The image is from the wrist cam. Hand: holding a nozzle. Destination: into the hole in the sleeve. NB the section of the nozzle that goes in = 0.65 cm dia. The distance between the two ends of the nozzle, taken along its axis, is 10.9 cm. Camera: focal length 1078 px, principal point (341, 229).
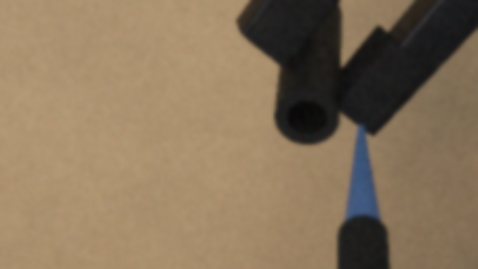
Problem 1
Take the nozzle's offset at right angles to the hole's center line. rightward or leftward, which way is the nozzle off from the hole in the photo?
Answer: rightward

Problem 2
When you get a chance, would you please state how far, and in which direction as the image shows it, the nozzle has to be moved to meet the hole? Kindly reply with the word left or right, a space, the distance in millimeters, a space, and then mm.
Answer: left 10.3 mm

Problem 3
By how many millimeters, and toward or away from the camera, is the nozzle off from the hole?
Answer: 1.8 mm away from the camera.

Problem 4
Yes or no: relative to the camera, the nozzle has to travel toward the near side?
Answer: Yes

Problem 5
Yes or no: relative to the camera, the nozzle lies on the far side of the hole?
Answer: Yes

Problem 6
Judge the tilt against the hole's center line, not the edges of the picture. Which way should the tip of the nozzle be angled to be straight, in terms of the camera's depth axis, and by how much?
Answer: Toward the camera, 5.8°

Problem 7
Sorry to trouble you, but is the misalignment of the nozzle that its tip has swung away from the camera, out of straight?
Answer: Yes

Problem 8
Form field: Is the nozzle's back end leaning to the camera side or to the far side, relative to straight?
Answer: The back end leans 5.8° to the camera side.
